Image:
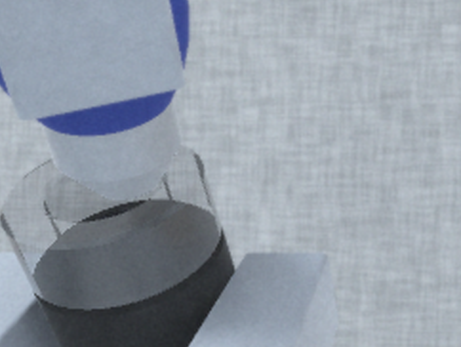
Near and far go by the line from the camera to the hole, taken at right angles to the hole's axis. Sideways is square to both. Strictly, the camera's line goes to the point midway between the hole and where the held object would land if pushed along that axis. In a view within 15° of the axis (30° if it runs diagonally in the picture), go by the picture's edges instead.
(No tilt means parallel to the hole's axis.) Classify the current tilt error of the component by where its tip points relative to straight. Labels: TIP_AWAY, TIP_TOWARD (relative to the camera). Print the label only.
TIP_AWAY
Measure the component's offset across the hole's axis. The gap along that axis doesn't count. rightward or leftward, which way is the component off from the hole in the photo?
rightward
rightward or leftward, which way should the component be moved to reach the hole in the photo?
leftward
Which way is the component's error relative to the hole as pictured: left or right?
Right
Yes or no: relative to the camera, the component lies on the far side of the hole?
No
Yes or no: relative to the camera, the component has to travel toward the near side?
No
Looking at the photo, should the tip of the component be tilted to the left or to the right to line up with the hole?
To the right.
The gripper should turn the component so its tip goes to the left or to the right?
So the tip goes to the right.
